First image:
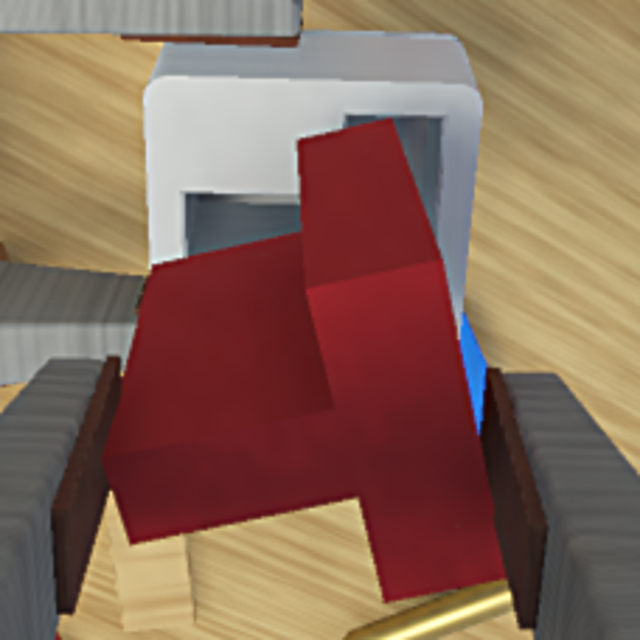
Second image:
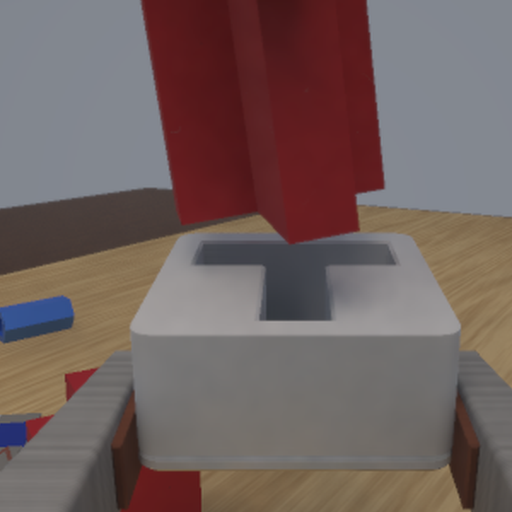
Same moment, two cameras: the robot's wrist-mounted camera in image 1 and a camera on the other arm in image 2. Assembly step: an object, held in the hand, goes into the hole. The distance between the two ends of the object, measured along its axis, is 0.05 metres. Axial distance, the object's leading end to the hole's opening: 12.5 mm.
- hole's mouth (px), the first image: (309, 230)
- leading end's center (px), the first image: (289, 269)
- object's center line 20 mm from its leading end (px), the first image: (291, 332)
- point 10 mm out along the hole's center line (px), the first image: (308, 262)
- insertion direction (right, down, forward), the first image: [0.02, -0.43, 0.90]
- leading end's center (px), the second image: (293, 212)
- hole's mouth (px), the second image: (295, 274)
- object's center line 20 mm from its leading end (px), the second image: (279, 97)
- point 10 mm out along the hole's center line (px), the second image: (295, 221)
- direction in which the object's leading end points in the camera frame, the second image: [0.13, 0.97, 0.22]
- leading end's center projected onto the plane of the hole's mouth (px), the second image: (294, 279)
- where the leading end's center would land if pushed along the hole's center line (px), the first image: (291, 228)
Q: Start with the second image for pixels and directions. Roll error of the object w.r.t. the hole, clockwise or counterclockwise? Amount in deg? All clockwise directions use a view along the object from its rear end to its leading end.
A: 14.2° counterclockwise
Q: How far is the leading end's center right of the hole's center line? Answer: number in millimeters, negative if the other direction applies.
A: 0
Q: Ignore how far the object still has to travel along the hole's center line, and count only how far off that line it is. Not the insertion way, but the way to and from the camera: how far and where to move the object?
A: 3 mm farther from the camera
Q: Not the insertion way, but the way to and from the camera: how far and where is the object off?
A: 3 mm too close to the camera
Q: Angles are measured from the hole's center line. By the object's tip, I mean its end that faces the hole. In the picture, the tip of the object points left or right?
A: right
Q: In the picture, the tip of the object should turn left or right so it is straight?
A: left
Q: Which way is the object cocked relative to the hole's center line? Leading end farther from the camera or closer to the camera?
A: closer
